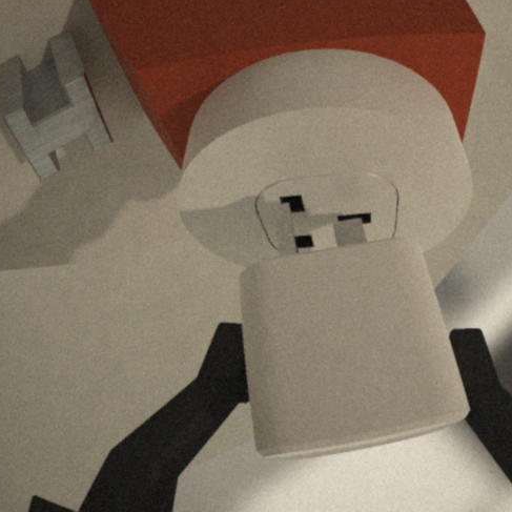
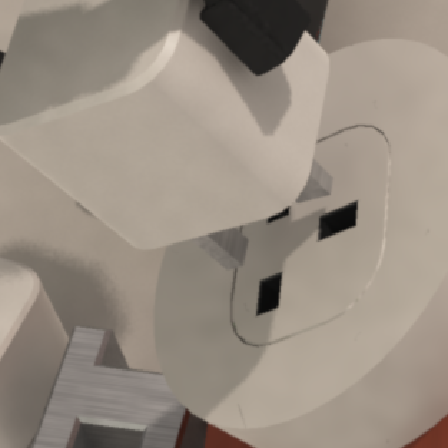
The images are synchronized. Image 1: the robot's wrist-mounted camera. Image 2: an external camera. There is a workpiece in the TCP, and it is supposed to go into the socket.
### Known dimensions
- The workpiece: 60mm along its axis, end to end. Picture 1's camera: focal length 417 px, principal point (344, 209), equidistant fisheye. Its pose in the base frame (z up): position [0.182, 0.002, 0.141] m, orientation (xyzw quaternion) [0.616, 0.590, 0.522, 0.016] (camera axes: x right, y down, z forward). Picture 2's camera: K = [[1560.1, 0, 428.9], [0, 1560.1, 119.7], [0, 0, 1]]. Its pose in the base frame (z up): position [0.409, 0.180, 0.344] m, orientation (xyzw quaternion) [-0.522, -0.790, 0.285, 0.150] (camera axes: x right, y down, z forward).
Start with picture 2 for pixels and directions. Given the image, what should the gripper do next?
Tilt the workpiece's tail end 6 deg down in the image and 3 deg away from the camera, pivoting on its tip. Roll it 3 deg counterclockwise, as seen from its tail end. Move the workpiece 0.3 cm down in the image and 0.6 cm towards the camera. Then push it straight in.

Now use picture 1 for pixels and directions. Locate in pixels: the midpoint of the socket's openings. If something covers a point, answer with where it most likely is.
(329, 221)

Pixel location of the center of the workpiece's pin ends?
(320, 227)

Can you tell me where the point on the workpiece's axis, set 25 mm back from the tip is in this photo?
(336, 308)

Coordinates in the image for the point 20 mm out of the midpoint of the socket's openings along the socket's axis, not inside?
(333, 282)

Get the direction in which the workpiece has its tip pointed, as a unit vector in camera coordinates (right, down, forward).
[-0.19, -0.80, 0.58]

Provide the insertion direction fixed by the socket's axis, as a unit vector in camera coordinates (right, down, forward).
[-0.07, -0.83, 0.55]

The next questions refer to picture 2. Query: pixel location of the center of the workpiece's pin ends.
(286, 200)

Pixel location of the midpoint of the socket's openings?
(309, 232)

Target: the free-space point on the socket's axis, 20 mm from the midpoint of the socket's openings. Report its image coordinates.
(240, 186)

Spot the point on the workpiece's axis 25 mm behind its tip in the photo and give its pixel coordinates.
(211, 131)

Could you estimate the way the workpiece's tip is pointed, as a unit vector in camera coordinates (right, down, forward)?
[0.52, 0.56, 0.64]

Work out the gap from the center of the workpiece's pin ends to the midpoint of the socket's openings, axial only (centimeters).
0.5

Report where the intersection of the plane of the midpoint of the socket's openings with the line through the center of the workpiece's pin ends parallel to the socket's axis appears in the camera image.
(303, 212)

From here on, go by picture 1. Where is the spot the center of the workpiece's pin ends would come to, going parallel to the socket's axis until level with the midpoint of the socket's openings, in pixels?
(320, 212)

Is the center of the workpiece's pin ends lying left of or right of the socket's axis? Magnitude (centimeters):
0.3 cm left
